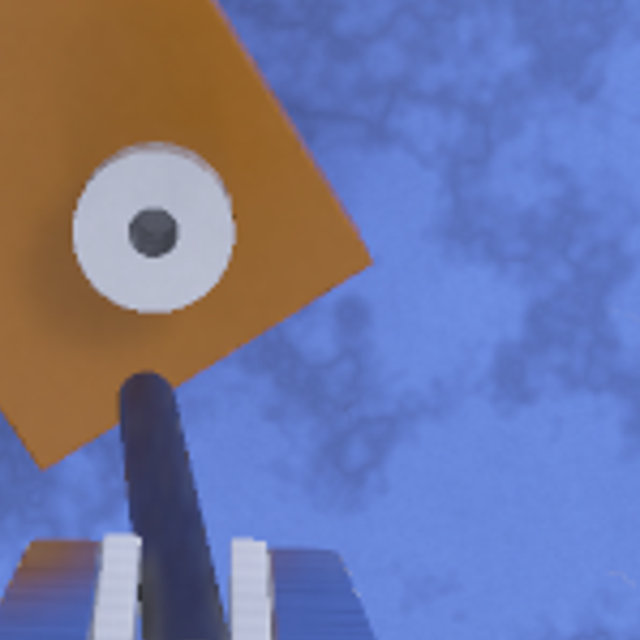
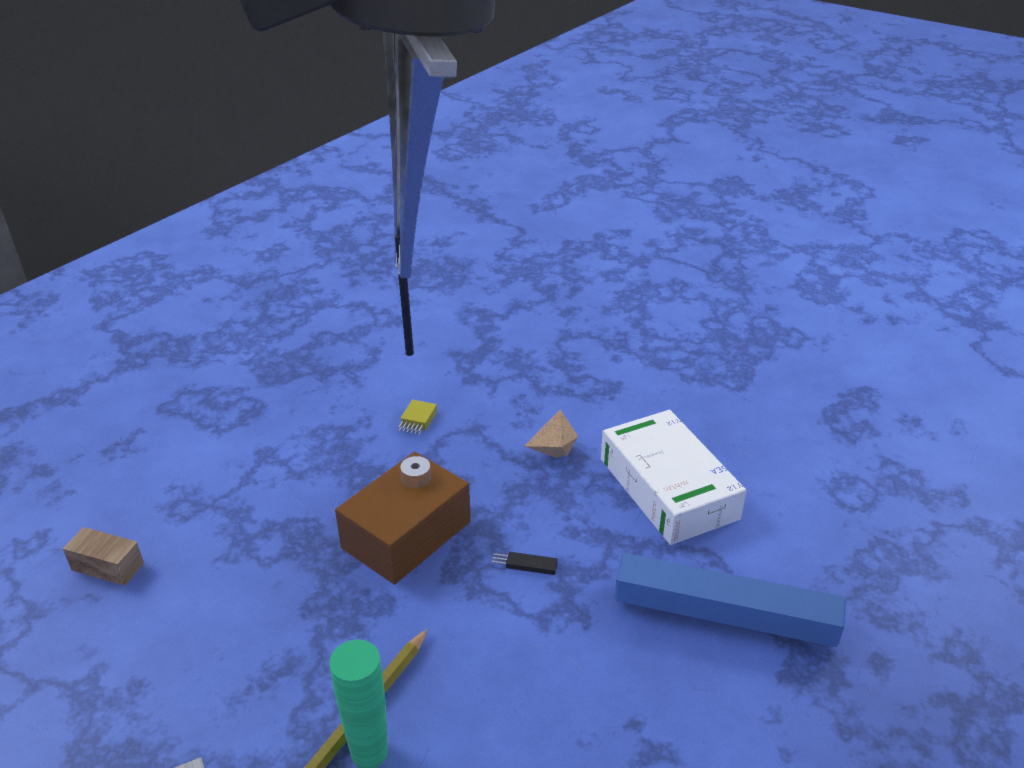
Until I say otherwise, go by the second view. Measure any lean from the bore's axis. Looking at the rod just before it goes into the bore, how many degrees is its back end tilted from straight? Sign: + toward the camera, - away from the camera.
-3°

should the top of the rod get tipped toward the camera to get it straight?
yes

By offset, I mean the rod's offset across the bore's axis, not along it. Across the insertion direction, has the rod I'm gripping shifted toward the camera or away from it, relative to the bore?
It has shifted away from the camera.

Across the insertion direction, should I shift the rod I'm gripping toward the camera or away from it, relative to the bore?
I should shift it toward the camera.

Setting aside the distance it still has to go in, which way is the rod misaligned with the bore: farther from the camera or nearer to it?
Farther

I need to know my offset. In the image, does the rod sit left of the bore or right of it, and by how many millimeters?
Right of it, 2 mm
